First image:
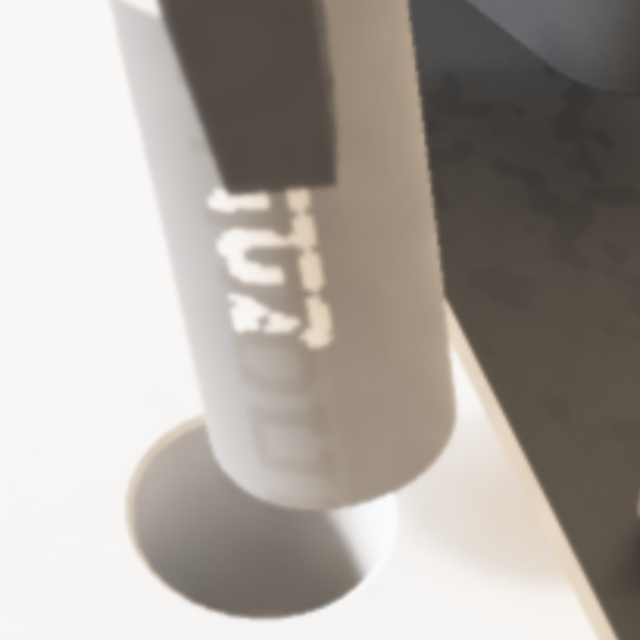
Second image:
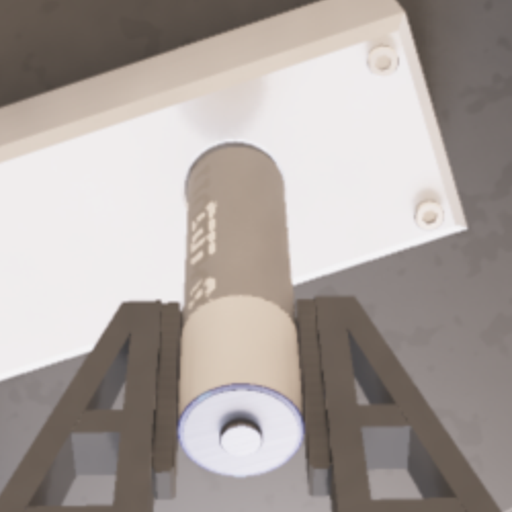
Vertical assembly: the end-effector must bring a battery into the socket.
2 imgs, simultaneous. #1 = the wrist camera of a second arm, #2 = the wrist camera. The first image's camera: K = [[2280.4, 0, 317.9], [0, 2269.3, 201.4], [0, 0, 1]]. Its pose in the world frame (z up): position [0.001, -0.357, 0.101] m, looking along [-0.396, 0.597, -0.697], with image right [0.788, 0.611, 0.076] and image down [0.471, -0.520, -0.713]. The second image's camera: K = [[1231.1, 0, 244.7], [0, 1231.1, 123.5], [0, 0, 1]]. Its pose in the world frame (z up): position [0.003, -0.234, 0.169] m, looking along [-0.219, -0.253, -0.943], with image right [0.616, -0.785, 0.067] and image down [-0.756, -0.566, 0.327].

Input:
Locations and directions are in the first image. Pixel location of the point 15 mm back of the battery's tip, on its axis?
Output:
x=299, y=227
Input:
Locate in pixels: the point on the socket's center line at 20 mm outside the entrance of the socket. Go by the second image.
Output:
x=242, y=242
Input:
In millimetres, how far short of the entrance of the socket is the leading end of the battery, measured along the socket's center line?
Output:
8.4 mm
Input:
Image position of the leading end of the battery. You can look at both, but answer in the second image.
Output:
x=236, y=186
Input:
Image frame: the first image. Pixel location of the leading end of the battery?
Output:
x=333, y=419
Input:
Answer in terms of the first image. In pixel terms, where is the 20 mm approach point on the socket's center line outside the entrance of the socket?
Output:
x=283, y=279
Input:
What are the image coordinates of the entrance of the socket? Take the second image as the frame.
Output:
x=233, y=188
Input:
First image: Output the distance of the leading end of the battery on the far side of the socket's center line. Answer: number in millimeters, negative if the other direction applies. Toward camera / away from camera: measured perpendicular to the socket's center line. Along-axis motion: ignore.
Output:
0.4
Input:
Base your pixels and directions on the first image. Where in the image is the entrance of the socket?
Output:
x=261, y=508
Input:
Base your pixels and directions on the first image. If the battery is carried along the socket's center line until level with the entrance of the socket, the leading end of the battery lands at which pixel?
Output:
x=322, y=509
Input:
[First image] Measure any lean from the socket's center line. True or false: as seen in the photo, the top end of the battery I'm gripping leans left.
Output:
True
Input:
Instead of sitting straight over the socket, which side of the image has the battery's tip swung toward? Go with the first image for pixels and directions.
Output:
Right
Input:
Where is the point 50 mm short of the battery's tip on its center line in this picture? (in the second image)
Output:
x=241, y=433
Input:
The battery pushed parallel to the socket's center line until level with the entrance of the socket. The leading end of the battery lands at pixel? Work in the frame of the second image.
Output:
x=233, y=166
